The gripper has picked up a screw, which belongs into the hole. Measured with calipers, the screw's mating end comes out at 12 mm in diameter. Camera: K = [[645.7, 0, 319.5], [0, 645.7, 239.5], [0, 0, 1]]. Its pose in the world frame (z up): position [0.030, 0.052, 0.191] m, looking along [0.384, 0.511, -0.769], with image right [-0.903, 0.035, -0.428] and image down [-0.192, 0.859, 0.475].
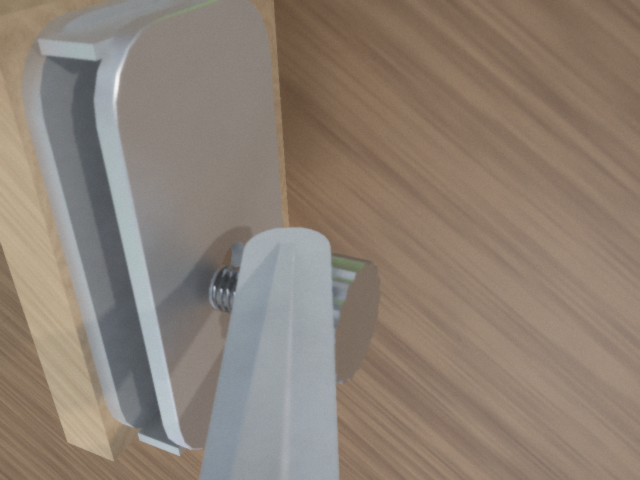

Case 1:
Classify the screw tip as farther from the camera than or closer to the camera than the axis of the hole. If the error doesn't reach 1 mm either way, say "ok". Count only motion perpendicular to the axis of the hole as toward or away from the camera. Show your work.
Tip at [220, 286], hole at [234, 265]
Gap along the axis ≈ 2.4 mm
Pushed straight in, it lands at [212, 284]
Its miss has a component of 16.2 px closer to the camera
Scale that way ≈ 1.95 px/mm
Offset = 16.2 / 1.95 = 8.3 mm
So: closer
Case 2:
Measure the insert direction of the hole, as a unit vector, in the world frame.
[1.00, 0.00, 0.00]
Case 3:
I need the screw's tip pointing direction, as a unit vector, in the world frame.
[1.00, 0.00, 0.00]
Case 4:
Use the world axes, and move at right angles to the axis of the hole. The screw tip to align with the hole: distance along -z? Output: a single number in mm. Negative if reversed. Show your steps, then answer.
Move down in the image ≈ -6.1 mm, along [0.00, 0.78, 0.63]
Move farther from the camera ≈ 8.3 mm, along [0.00, 0.63, -0.78]
z: -6.1 × 0.63 + 8.3 × -0.78 = -10.3 mm
So: +10.3
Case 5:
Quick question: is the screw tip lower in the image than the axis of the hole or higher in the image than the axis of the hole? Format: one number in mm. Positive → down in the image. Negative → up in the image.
+6.1
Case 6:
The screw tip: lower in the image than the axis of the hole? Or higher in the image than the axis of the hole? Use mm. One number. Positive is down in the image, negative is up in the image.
+6.1
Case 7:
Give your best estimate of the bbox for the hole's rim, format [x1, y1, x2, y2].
[221, 242, 247, 289]
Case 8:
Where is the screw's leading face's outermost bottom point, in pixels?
[215, 309]
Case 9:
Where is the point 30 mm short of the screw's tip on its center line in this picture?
[329, 314]
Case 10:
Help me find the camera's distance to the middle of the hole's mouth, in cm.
17.3 cm
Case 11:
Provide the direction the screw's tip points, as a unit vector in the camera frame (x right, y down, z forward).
[-0.90, -0.19, 0.38]
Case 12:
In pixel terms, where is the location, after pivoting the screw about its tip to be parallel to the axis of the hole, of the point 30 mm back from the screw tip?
[329, 314]
